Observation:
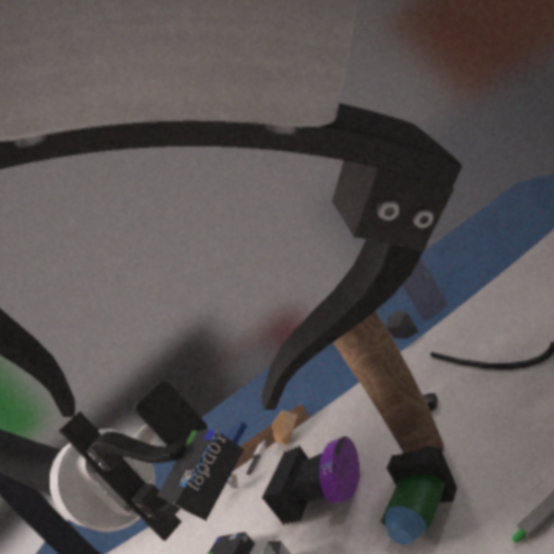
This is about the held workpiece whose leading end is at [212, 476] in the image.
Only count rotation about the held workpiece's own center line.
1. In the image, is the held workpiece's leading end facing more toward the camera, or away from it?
toward

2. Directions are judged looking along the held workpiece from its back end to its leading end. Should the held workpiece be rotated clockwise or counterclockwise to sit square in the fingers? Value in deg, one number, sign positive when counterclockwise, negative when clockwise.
17
